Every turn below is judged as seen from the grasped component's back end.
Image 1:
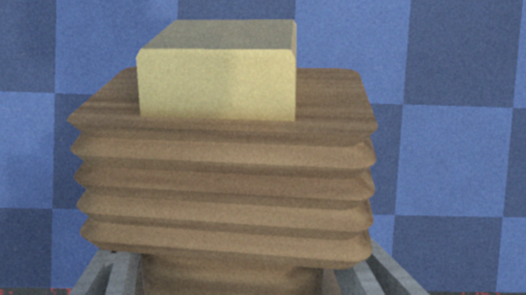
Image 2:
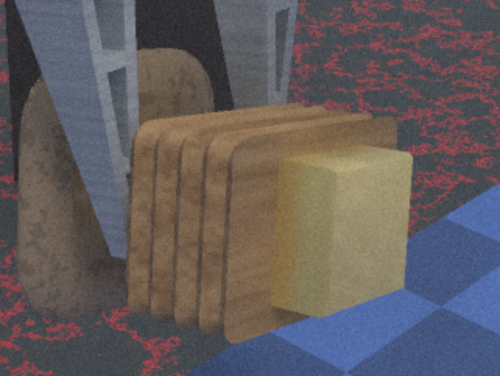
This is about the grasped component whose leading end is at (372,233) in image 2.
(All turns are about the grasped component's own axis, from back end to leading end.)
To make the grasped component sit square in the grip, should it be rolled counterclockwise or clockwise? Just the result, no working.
Clockwise
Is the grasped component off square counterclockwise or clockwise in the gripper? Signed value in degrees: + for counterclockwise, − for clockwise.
12
